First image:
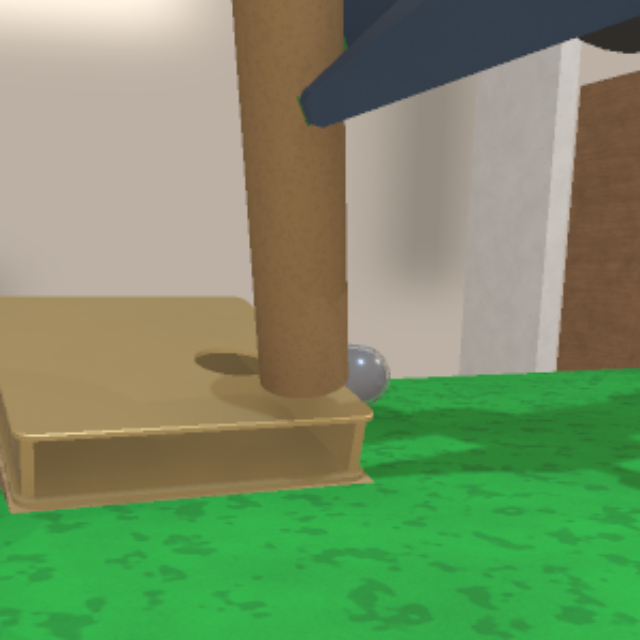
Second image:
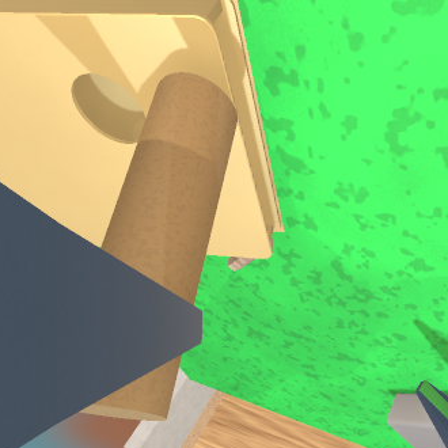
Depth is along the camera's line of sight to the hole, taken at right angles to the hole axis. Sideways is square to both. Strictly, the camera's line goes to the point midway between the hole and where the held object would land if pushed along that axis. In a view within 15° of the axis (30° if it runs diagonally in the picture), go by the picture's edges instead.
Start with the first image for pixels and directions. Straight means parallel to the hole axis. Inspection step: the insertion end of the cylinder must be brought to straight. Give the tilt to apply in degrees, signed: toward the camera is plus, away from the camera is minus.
6°

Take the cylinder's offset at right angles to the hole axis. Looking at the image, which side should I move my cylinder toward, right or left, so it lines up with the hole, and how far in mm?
Left, 20.2 mm

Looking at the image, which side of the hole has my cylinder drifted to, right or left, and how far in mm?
Right, 20.2 mm

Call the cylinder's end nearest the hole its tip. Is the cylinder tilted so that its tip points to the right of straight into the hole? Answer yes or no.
yes

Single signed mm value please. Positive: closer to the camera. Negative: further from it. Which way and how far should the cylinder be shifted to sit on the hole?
-29.9
